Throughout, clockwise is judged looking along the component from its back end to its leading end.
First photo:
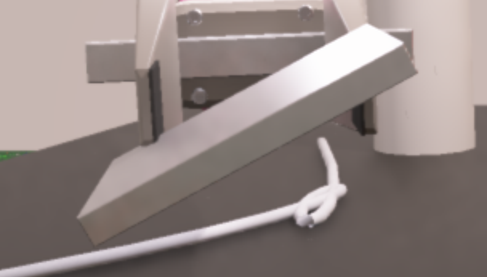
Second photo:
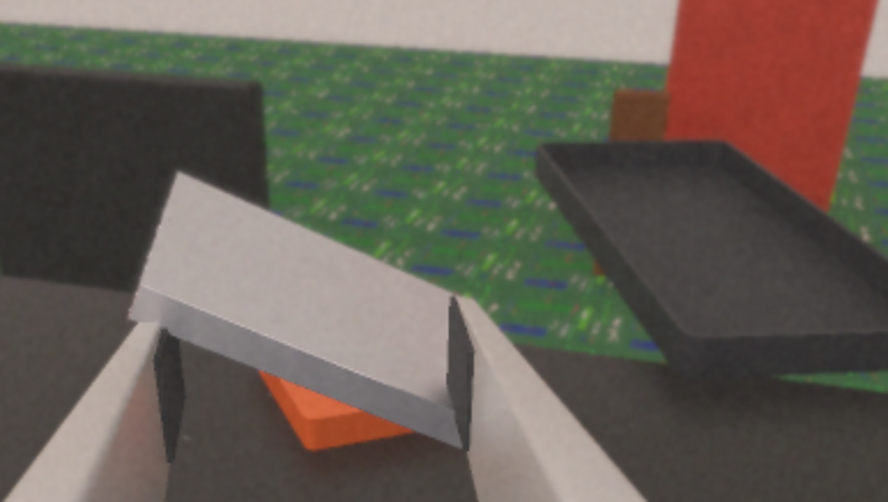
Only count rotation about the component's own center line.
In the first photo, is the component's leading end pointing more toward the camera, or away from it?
toward
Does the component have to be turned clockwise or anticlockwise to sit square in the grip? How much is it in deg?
25.7° anticlockwise
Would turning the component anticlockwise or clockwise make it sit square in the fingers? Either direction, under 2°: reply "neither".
anticlockwise
